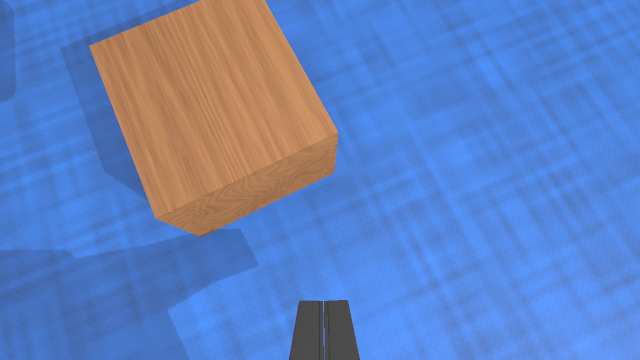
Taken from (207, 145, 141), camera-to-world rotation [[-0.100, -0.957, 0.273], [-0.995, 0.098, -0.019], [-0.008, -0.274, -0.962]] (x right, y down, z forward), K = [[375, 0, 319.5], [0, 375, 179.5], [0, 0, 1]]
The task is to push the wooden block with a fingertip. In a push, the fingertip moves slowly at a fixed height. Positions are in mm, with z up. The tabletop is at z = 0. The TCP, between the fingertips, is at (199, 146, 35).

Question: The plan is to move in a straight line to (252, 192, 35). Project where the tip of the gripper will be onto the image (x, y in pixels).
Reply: (153, 147)

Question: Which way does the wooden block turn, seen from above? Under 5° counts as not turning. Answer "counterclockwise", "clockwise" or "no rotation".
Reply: clockwise

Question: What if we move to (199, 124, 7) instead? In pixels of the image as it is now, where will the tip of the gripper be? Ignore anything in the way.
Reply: (388, 303)
